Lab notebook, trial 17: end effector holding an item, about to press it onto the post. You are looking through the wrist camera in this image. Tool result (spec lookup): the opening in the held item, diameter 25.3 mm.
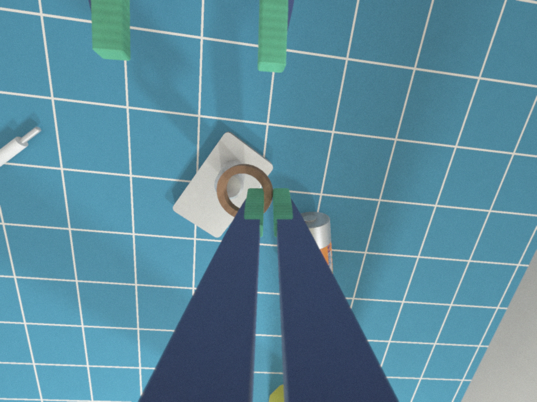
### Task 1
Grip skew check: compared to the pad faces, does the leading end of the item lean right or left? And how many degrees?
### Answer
12 deg right
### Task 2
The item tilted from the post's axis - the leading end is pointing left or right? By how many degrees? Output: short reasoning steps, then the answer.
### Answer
Leading end at (246, 191)
10 mm back along its center line: (241, 196)
If it were straight, that would be at (245, 196)
The difference has a component of 4.2 px left
At about 1.7 px/mm, that's 4.2 / 1.7 = 2.5 mm
Its tail end leans asin(2.5 / 10) = 14° that way, so its leading end points right
Answer: 14 deg right
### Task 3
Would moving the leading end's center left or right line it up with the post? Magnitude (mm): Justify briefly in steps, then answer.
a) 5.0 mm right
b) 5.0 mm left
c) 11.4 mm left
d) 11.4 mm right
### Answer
Leading end at (246, 191), post at (228, 186)
Gap along the axis ≈ 10.9 mm
Pushed straight on, it lands at (246, 186)
Its miss has a component of 17.4 px right
Scale that way ≈ 1.52 px/mm
Offset = 17.4 / 1.52 = 11.4 mm
Answer: c
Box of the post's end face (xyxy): [216, 174, 240, 197]
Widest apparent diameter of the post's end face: 24 px
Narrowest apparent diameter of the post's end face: 23 px
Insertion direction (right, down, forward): [-0.05, -0.33, 0.94]
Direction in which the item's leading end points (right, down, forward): [0.20, -0.34, 0.92]
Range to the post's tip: 18.1 cm
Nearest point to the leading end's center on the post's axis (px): (227, 191)
